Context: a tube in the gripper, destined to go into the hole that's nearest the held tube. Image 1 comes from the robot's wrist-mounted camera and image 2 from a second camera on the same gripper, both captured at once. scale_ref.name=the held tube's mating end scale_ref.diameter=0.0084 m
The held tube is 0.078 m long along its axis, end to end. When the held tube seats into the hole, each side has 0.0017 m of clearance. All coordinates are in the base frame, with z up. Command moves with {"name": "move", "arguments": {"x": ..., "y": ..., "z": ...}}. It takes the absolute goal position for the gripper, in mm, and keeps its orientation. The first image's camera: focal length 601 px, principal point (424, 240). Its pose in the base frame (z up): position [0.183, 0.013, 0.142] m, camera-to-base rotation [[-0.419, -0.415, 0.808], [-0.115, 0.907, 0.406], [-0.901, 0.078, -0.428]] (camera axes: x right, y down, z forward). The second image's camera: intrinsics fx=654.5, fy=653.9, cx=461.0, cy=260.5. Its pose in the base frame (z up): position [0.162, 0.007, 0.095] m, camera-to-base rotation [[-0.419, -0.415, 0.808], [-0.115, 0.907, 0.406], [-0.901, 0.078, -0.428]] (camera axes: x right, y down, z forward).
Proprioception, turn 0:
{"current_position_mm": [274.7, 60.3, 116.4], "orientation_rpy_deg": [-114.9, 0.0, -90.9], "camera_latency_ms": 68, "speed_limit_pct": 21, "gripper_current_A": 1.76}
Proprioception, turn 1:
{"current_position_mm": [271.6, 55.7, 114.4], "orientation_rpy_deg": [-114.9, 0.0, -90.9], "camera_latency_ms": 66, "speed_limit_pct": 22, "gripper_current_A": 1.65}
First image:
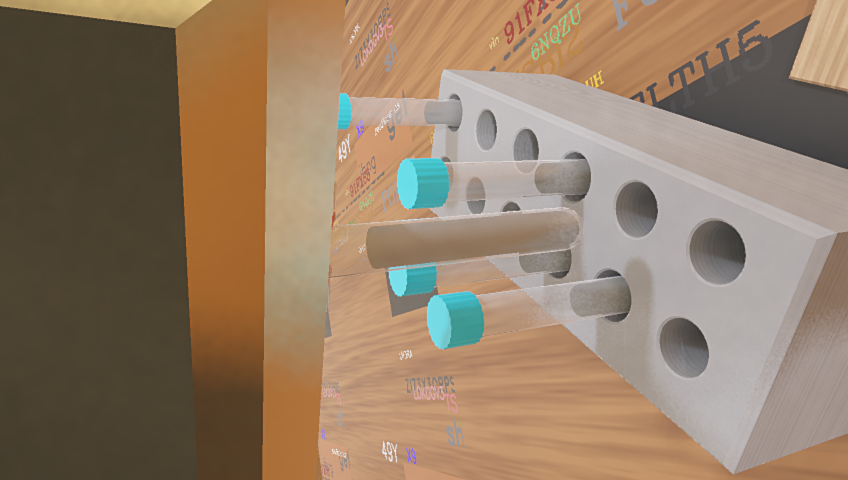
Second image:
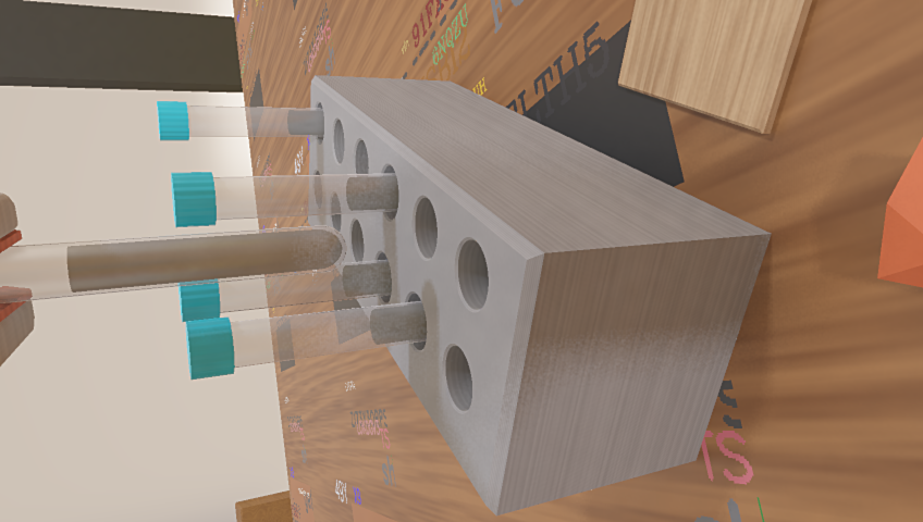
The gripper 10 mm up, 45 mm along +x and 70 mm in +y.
{"name": "move", "arguments": {"x": 316.6, "y": 125.7, "z": 124.4}}
